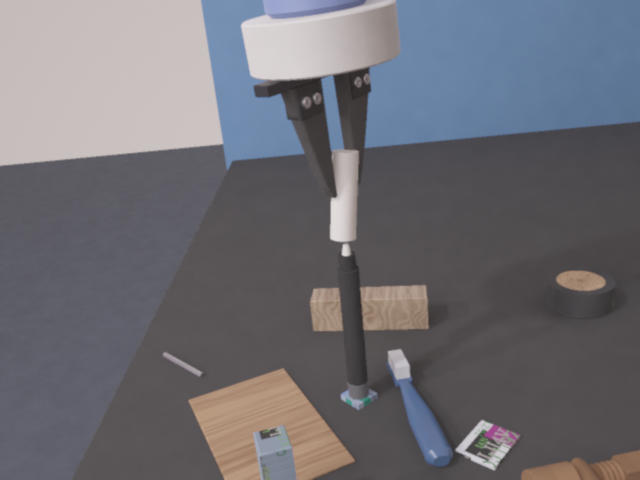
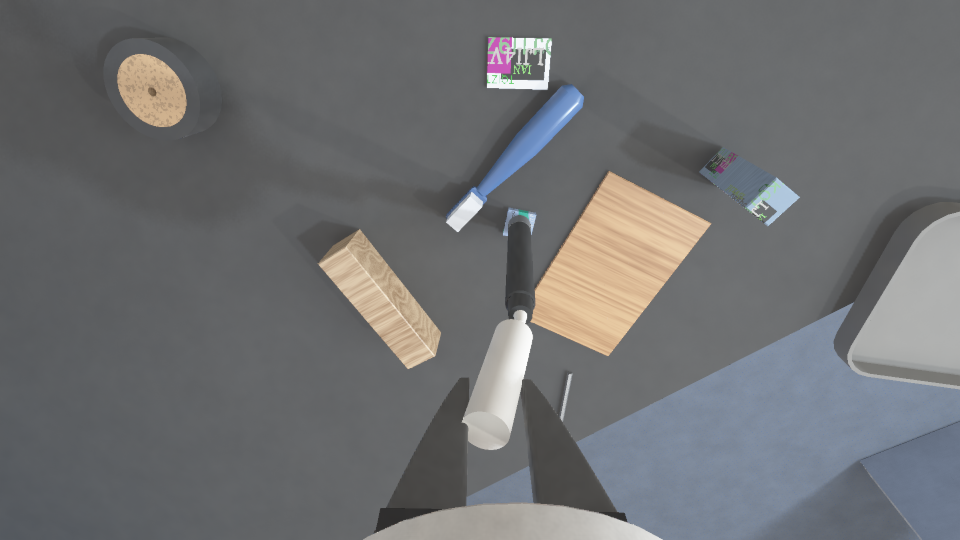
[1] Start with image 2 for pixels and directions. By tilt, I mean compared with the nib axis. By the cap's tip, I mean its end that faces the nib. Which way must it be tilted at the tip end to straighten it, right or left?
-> left
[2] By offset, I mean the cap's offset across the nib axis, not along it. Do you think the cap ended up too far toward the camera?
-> No
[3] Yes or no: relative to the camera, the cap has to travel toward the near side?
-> Yes
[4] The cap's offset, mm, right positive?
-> -2.7 mm
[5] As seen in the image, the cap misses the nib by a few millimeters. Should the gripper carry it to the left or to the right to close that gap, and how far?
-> To the right, 2.7 mm
